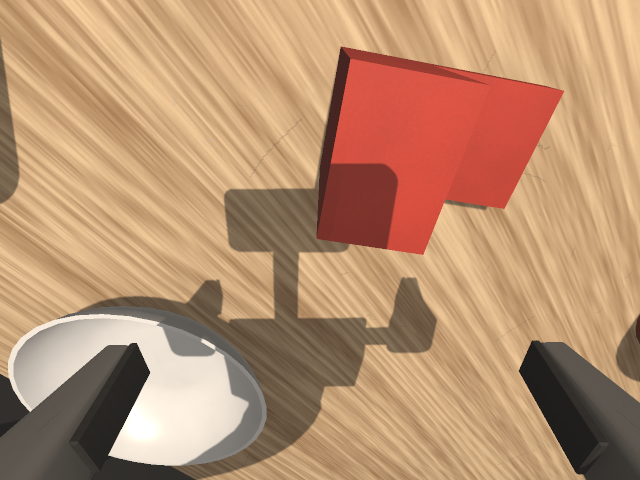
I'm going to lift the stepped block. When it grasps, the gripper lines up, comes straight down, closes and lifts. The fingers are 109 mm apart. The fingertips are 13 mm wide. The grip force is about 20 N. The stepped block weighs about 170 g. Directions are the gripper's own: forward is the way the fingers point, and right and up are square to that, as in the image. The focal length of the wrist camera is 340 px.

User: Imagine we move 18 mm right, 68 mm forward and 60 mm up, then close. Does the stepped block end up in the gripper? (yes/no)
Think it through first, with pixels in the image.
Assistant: Open fingertips: (228, 95) and (530, 87)
Their height above the table: 35 mm
Way in: clear.
The fingers overlap it by 35 mm from their tips.
Width at the pads: 39 mm
Once gripped, the pads press on it about 10° from head-on.
Weight: about 170 g
Center of mass: (402, 139), 22 mm horizontally from the middle of where it's gripped
The pads can hold that.
Answer: yes

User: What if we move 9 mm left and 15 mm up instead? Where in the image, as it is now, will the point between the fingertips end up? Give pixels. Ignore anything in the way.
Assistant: (297, 318)

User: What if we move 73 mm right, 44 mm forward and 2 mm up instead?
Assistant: (519, 259)
